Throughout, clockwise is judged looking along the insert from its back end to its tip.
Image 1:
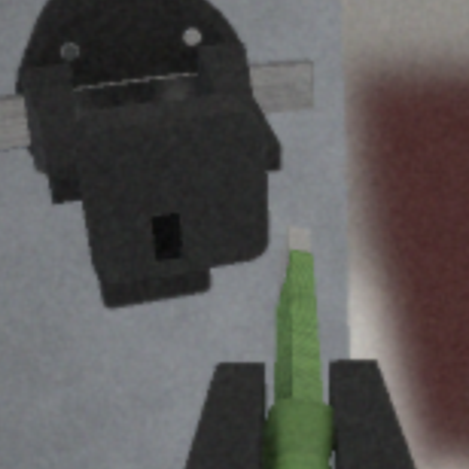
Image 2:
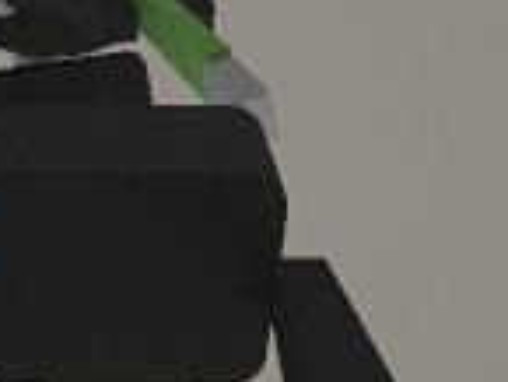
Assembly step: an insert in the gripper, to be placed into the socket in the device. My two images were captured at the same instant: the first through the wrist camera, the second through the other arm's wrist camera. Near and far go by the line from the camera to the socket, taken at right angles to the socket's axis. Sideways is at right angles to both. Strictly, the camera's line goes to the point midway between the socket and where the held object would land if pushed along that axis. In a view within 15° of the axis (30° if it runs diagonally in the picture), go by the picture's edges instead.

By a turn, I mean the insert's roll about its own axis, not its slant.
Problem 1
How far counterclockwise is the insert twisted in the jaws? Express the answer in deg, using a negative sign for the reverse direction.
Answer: -15
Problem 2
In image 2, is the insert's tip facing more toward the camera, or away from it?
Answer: toward
